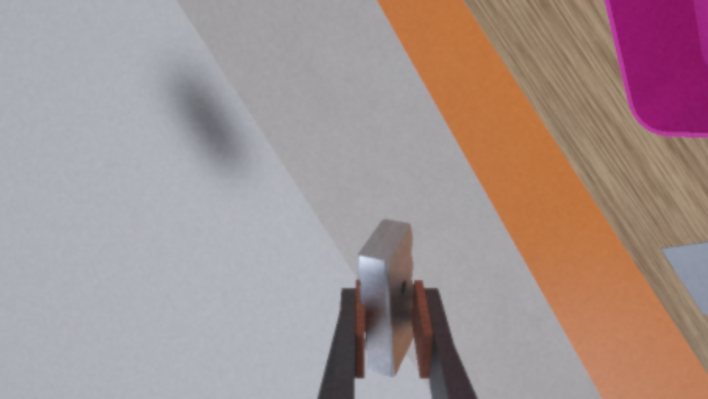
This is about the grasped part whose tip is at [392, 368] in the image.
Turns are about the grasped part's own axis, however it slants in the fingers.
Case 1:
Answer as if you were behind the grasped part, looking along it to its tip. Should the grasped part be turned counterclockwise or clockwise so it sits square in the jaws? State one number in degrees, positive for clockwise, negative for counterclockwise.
-23.5
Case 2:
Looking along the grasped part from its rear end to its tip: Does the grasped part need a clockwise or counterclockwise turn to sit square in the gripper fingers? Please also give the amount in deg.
Counterclockwise, 23.5°
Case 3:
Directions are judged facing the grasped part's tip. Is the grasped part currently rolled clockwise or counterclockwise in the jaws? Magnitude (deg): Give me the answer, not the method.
Counterclockwise, 23.5°
